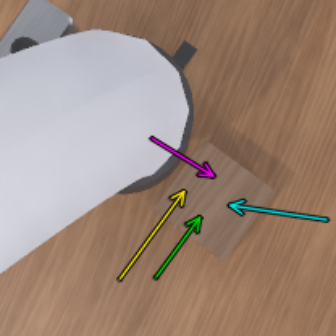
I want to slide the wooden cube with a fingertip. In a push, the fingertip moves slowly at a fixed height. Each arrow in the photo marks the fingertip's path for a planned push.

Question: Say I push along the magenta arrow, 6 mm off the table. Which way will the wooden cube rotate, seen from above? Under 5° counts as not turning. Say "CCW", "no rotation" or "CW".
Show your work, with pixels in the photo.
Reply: The push goes from [151, 138] to [212, 175].
In the photo, it goes mostly right.
The center of mass is at [213, 201].
The push's line passes above the center of mass.
Pushing right, above the center of mass, turns it clockwise.
Answer: CW
